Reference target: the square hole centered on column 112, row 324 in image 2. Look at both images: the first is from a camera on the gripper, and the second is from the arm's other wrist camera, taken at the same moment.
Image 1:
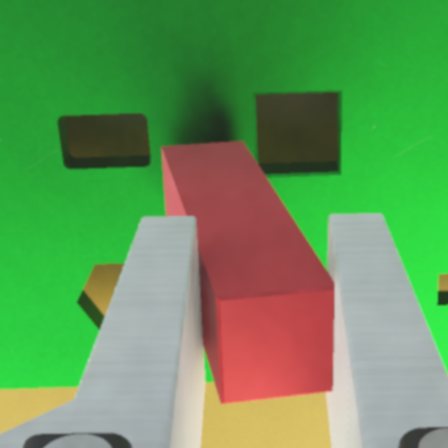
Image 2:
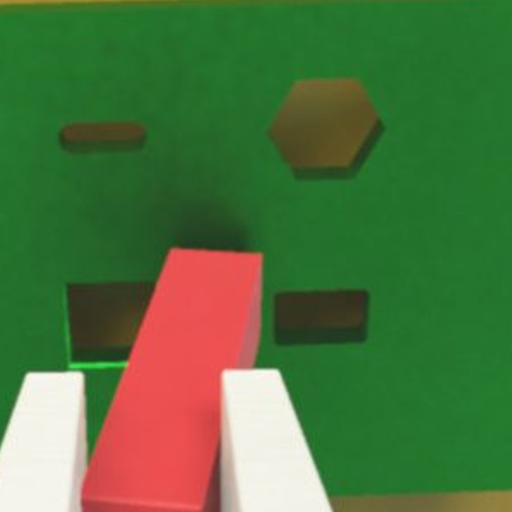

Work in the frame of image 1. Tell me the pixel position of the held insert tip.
(204, 182)

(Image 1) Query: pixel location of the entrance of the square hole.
(297, 135)

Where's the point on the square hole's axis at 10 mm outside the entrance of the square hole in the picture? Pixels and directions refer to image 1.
(300, 159)

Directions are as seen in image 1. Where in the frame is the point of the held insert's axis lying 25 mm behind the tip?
(233, 247)

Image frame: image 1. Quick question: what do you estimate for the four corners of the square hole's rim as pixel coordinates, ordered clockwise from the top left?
(255, 95), (339, 92), (338, 172), (258, 175)

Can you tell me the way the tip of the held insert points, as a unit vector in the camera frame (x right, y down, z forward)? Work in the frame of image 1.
[-0.20, -0.44, 0.88]

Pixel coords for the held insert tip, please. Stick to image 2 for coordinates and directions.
(216, 291)

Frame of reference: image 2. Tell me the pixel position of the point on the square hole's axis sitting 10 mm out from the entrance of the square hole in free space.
(110, 361)

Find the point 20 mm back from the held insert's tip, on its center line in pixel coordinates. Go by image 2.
(192, 374)

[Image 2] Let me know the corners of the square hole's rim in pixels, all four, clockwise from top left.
(65, 285), (155, 282), (158, 362), (70, 365)

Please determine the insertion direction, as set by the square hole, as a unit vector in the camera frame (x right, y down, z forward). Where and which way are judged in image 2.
[-0.03, -0.44, 0.90]

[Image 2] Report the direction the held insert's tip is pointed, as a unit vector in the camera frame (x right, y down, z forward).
[0.16, -0.48, 0.86]

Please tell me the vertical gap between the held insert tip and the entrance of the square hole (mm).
2.7

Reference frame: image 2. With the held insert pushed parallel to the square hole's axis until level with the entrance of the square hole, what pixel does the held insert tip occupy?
(215, 282)

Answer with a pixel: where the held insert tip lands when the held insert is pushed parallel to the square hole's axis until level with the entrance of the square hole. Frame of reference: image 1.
(204, 175)

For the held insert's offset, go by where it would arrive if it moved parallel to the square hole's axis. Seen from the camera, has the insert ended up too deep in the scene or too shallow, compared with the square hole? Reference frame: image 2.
Too shallow

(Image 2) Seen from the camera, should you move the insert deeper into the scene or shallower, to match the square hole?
Deeper

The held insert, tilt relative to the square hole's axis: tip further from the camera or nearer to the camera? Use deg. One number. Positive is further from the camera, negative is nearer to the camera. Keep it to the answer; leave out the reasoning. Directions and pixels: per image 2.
-3

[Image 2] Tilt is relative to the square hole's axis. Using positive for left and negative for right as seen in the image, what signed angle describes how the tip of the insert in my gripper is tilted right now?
-11°

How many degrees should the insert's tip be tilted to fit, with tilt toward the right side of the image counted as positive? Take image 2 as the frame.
-11°

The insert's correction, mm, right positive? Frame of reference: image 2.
-13.1 mm
